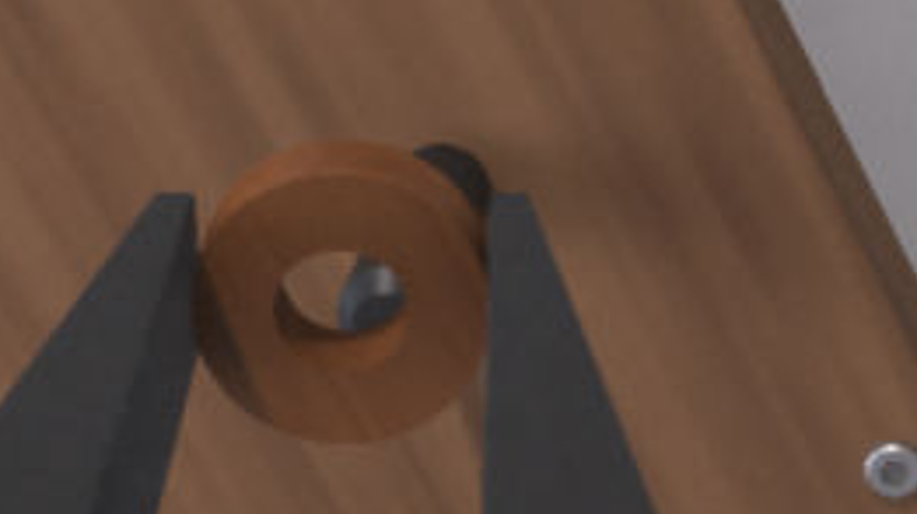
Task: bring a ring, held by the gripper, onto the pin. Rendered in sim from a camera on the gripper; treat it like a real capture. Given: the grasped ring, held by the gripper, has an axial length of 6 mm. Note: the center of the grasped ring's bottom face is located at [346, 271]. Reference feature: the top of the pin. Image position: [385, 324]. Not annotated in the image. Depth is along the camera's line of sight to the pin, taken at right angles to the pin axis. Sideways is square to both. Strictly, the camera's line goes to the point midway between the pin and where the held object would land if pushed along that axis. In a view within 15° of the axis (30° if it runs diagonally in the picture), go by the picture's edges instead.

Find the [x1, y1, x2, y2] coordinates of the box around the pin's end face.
[352, 293, 419, 354]

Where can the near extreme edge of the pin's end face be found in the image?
[398, 296]

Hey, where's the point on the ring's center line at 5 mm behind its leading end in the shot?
[341, 305]

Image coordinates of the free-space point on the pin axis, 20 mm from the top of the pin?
[325, 465]

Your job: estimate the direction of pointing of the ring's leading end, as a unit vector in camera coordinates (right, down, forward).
[0.00, -0.39, 0.92]

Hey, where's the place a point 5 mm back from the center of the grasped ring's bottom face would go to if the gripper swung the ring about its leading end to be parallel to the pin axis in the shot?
[331, 305]

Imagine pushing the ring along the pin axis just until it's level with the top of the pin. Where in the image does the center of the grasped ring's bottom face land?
[375, 212]

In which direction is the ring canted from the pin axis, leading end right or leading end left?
left

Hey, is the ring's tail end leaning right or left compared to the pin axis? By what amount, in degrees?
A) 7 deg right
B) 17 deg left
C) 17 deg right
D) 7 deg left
A

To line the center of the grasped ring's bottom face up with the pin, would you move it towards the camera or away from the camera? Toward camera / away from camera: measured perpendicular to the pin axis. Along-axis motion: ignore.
away

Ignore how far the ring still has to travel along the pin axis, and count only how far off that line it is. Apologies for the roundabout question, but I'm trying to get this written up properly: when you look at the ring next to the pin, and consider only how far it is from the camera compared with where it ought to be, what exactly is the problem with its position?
It's too close to the camera

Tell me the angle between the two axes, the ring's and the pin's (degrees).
8 deg
